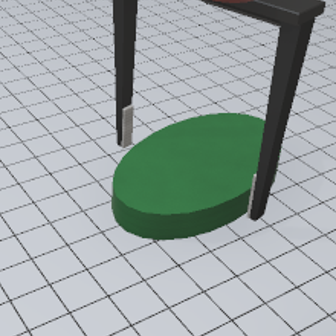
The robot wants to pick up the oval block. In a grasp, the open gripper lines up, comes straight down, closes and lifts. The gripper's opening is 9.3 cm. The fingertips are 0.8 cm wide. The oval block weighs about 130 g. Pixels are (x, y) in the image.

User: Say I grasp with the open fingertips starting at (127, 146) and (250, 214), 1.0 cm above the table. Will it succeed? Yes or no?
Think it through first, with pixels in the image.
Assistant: Way in: clear.
The fingers overlap it by 0.8 cm from their tips.
Width at the pads: 7.4 cm
Once gripped, the pads press on it about 5° from head-on.
Weight: about 130 g
Center of mass: (199, 169), 1.5 cm horizontally from the middle of where it's gripped
The pads can hold that.
Answer: Yes
